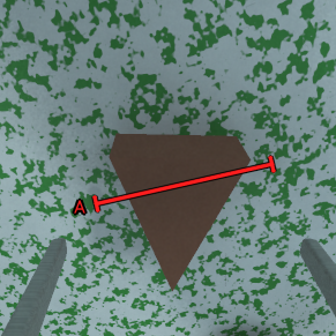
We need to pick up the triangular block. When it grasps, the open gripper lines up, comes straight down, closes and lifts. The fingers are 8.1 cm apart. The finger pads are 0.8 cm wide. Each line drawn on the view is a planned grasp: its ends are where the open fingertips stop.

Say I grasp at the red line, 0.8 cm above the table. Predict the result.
It's held firmly, and lifts cleanly.
